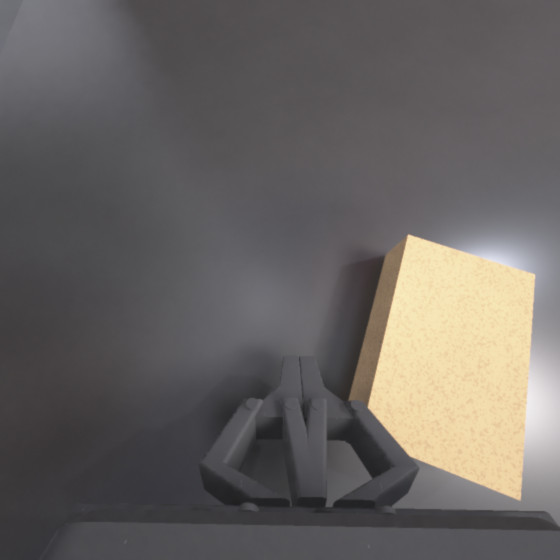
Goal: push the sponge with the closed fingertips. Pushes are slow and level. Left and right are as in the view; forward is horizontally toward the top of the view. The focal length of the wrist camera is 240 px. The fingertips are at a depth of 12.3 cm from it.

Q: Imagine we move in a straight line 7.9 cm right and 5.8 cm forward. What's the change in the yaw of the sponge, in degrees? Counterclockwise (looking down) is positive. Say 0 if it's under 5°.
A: -21
